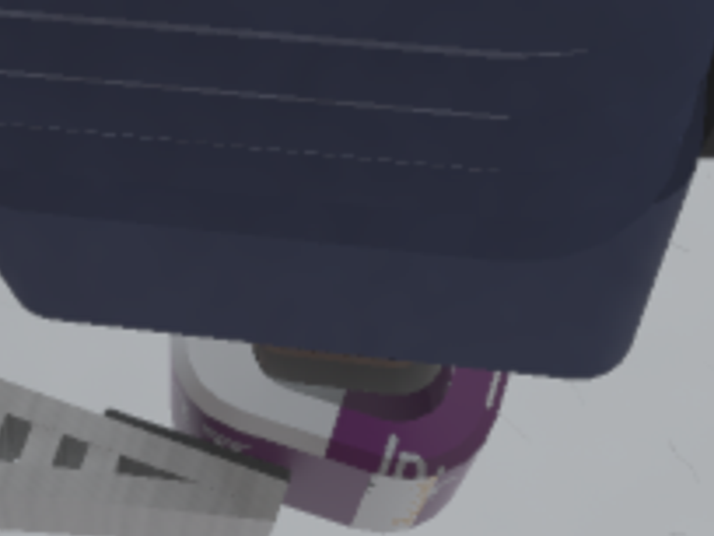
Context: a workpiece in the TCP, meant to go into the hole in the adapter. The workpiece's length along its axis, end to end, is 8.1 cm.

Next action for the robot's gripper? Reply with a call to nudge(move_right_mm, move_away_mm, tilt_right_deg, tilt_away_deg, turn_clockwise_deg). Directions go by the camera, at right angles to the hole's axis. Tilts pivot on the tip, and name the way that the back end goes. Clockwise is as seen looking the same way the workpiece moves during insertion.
nudge(0.5, 2.9, 7, 4, 9)
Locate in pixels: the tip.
(347, 346)
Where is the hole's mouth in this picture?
(351, 353)
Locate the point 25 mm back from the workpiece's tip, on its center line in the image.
(331, 233)
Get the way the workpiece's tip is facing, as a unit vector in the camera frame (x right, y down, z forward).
[0.12, 0.34, 0.93]
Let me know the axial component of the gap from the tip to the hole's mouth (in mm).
9
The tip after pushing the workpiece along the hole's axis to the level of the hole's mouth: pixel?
(337, 382)
